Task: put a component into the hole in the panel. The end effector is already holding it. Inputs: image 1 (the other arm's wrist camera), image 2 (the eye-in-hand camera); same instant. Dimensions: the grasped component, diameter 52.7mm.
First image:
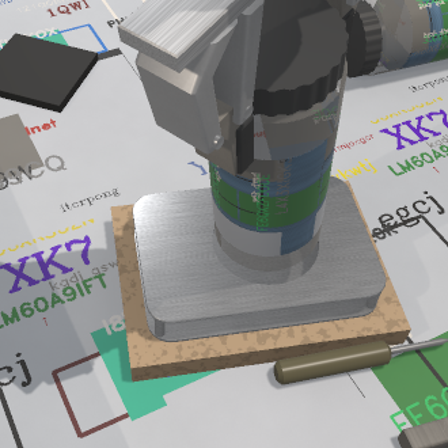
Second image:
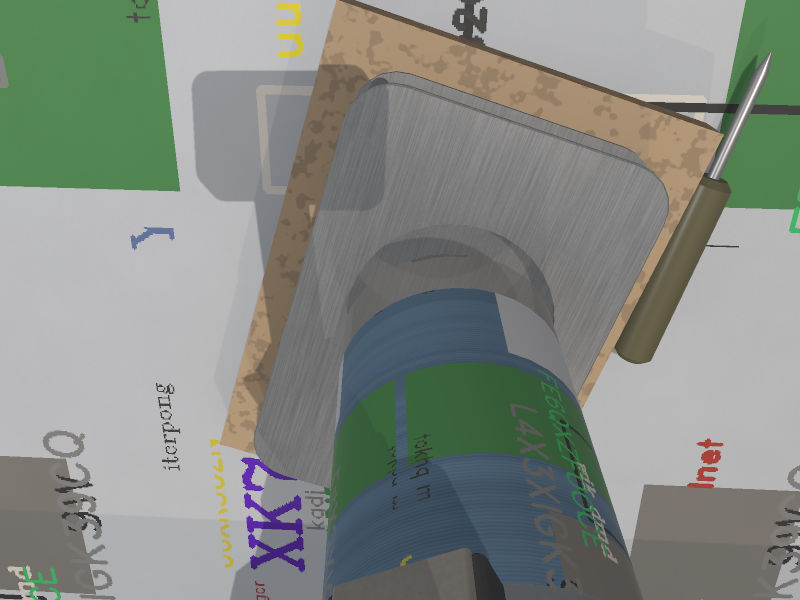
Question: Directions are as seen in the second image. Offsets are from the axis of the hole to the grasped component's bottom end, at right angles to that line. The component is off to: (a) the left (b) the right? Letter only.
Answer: a
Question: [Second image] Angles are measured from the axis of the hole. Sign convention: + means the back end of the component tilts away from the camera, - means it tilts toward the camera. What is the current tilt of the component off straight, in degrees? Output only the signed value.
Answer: +8.9
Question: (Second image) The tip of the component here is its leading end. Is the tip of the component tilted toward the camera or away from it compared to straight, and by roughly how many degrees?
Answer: Toward the camera, 8.9°
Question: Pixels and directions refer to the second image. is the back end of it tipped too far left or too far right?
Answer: right
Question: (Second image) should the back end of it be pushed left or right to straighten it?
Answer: left
